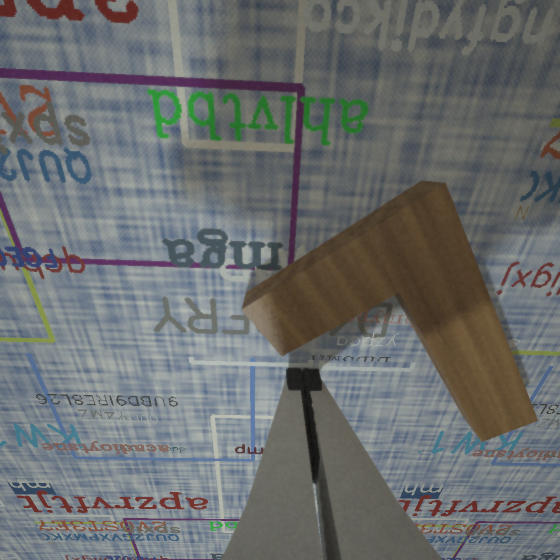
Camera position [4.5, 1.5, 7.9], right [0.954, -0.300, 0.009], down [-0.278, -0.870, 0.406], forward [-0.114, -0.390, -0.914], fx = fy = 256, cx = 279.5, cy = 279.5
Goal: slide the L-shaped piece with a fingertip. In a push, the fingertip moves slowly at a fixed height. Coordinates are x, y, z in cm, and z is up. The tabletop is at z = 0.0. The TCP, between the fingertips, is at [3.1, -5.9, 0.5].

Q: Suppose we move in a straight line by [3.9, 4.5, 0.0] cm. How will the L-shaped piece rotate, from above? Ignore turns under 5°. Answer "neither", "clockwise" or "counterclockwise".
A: clockwise

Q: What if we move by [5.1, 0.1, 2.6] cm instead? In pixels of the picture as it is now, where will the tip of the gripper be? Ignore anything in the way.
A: [493, 407]

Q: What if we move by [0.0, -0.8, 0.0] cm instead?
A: [307, 394]

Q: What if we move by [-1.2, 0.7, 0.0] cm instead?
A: [267, 374]

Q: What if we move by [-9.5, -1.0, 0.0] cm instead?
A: [99, 446]

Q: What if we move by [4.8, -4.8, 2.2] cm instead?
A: [473, 493]
